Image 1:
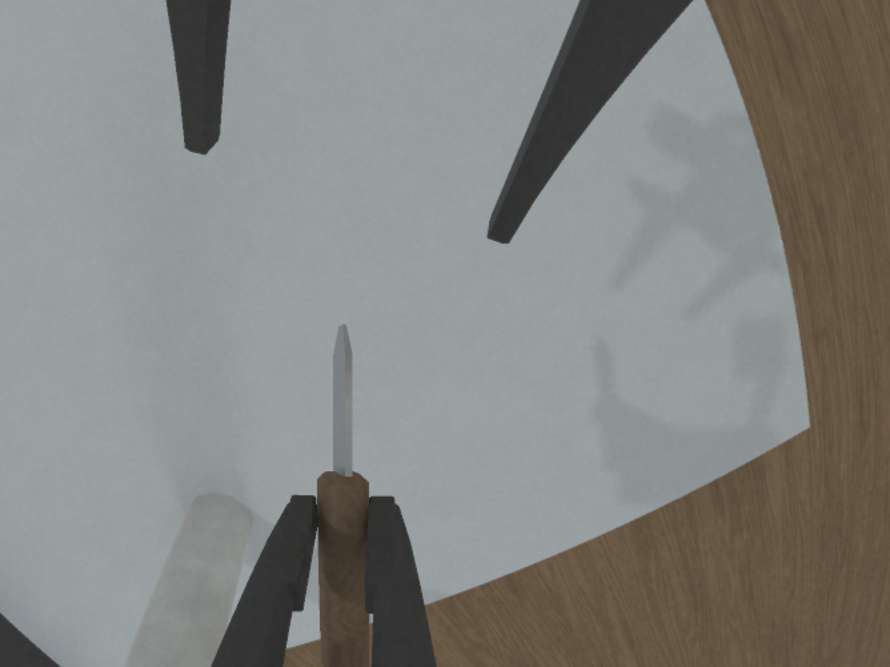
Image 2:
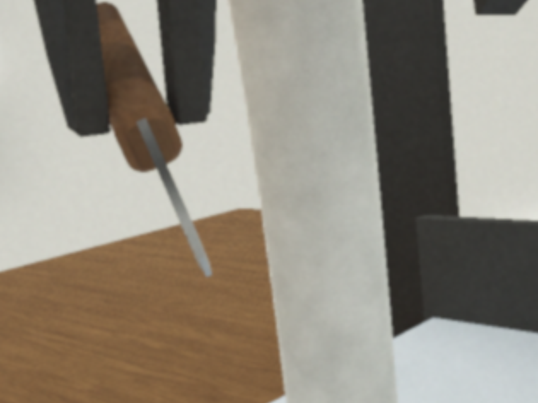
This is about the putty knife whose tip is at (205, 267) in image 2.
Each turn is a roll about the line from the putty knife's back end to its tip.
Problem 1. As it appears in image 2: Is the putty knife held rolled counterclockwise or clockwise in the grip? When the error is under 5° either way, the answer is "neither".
counterclockwise
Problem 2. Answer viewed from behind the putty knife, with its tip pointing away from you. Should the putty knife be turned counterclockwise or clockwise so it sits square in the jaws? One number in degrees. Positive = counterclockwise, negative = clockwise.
19
